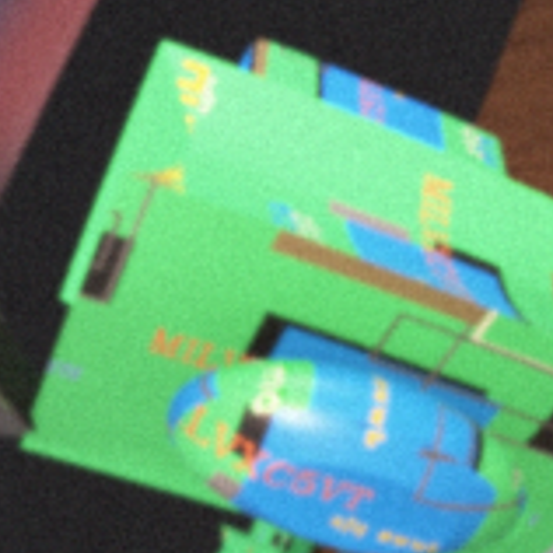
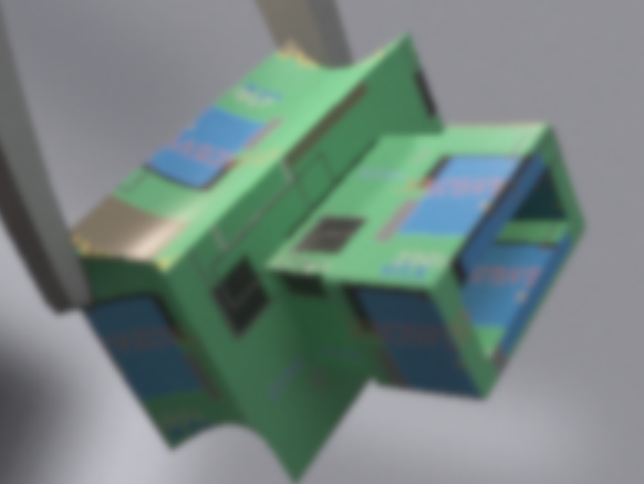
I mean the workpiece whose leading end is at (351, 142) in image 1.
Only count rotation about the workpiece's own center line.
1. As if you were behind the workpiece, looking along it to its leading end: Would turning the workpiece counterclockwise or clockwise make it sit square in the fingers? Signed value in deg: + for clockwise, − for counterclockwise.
-25
